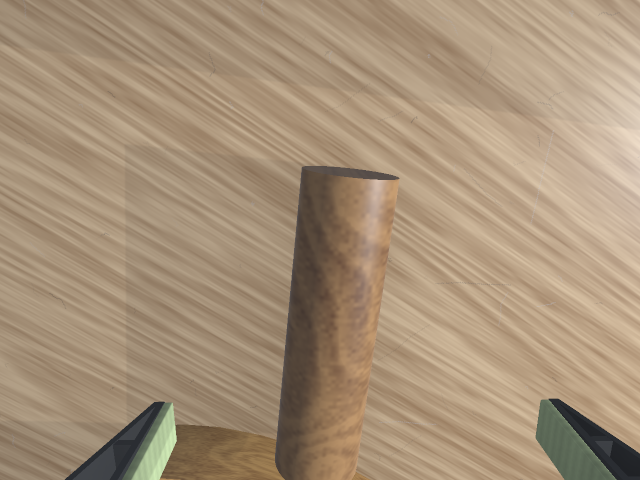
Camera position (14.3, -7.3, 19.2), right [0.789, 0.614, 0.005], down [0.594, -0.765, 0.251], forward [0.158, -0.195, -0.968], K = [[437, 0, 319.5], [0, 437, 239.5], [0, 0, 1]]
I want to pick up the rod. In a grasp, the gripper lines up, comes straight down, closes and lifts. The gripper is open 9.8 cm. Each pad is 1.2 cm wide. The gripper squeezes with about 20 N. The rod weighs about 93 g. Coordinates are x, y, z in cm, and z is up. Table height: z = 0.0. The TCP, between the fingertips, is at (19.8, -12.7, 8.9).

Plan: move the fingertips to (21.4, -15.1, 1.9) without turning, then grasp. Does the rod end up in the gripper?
Yes.
